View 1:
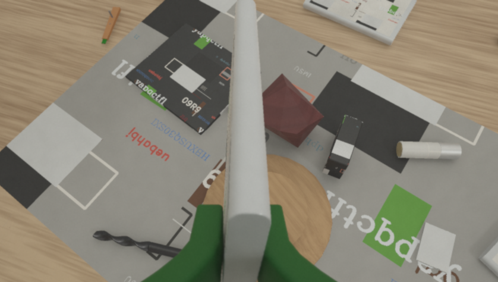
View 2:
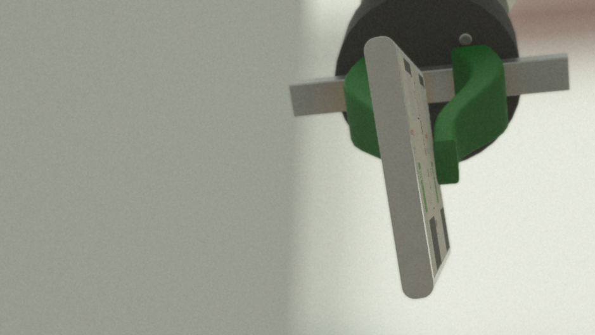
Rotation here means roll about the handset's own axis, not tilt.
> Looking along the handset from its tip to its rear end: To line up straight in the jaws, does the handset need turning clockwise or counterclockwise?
Clockwise
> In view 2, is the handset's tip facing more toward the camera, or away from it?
Toward
